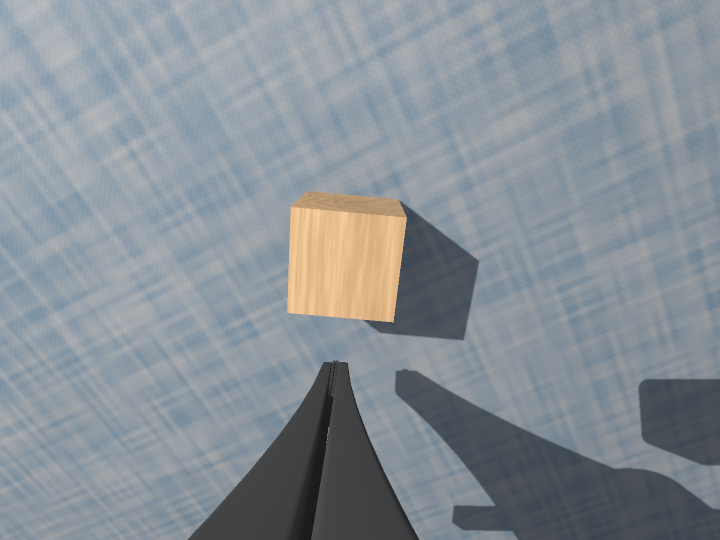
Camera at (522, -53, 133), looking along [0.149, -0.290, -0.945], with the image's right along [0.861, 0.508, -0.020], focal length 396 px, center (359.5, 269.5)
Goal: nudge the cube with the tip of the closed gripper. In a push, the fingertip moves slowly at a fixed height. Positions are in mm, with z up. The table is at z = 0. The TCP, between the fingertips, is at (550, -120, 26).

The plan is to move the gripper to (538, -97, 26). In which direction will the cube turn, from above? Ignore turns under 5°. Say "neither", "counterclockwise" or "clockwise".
neither

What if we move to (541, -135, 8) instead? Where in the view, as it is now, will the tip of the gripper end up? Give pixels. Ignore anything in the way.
(299, 365)

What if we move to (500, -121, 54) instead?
(134, 355)

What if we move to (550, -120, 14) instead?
(338, 354)

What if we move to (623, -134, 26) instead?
(495, 496)
